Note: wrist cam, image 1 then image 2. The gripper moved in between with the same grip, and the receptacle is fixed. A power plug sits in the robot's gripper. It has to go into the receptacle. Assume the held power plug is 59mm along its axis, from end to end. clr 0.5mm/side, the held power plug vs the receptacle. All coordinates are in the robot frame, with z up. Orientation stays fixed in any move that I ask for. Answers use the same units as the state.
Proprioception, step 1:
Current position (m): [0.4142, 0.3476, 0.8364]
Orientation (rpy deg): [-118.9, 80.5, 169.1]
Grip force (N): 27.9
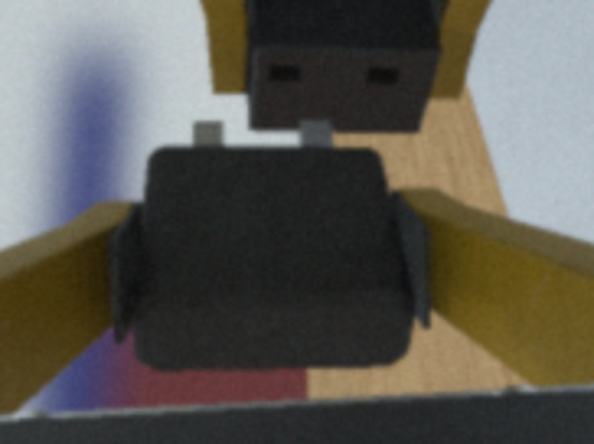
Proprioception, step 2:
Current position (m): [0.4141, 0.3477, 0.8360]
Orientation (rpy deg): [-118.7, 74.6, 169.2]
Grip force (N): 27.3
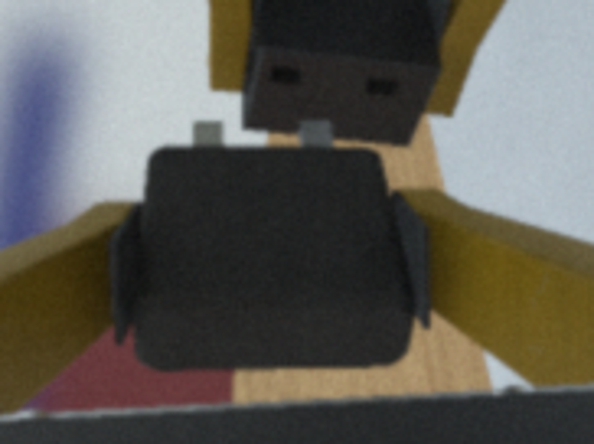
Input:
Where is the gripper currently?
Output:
[0.4141, 0.3477, 0.8360]

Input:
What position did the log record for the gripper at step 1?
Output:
[0.4142, 0.3476, 0.8364]
